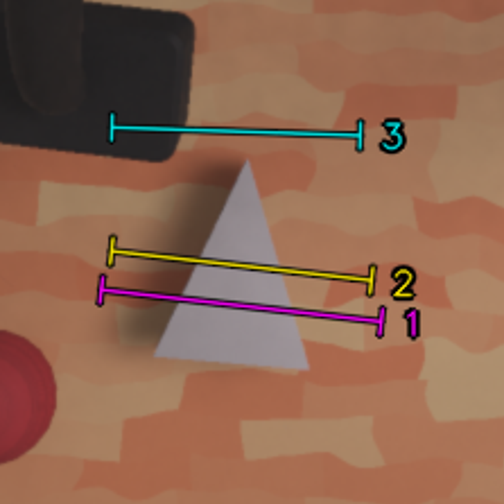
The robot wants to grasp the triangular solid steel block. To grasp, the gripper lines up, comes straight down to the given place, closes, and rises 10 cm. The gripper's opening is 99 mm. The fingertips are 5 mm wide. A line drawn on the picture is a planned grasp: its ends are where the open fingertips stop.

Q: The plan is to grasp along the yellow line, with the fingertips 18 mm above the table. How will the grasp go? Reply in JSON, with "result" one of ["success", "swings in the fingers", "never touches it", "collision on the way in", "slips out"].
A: {"result": "success"}
